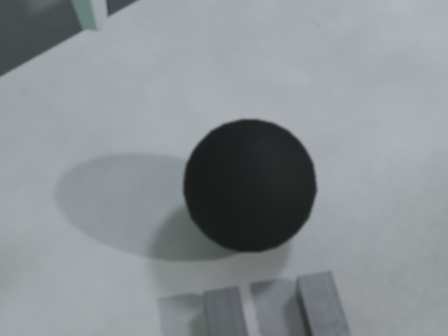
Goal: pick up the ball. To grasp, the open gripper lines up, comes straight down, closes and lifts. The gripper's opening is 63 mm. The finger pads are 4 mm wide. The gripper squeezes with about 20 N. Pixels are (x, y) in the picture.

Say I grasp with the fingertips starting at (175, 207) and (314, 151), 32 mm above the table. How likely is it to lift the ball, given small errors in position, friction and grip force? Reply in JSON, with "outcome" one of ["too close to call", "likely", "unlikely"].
{"outcome": "likely"}
